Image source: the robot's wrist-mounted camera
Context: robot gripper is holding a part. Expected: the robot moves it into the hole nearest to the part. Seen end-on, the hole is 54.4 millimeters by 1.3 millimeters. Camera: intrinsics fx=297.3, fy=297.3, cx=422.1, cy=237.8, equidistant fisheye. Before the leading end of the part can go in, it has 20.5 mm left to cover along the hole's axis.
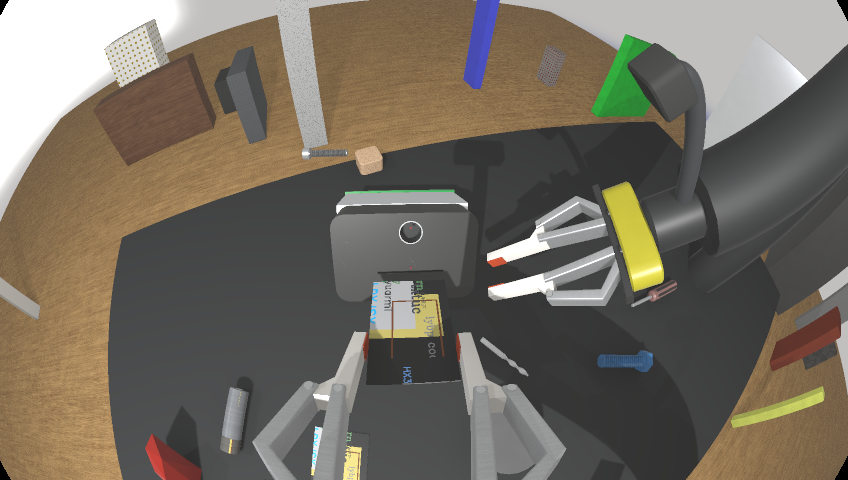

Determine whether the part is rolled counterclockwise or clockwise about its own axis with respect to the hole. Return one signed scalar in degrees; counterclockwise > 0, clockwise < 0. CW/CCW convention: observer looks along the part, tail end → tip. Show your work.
Across its tip, its midline runs from (375, 282) to (442, 279)
Matched to the hole, that would run from (375, 281) to (442, 280)
So it's rolled about 2° counterclockwise
=> 2
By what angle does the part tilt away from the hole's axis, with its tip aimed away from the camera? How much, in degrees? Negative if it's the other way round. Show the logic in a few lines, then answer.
Tip at (409, 281)
50 mm back along its center line: (411, 334)
If it were straight, that would be at (414, 316)
The difference has a component of 19.1 px farther from the camera
At about 1.3 px/mm, that's 19.1 / 1.3 = 14.7 mm
Its tail end leans asin(14.7 / 50) = 17° that way, so its tip points closer to the camera
=> -17
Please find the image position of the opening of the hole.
(411, 272)
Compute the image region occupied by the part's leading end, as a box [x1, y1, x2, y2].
[375, 279, 442, 282]
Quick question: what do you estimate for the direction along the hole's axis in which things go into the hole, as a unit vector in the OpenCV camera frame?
[-0.11, -0.30, 0.95]
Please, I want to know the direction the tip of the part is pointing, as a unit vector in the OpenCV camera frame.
[-0.06, -0.57, 0.82]
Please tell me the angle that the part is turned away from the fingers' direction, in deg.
19 degrees
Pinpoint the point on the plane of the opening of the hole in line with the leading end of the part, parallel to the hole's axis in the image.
(407, 270)
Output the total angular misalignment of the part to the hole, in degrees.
18 degrees
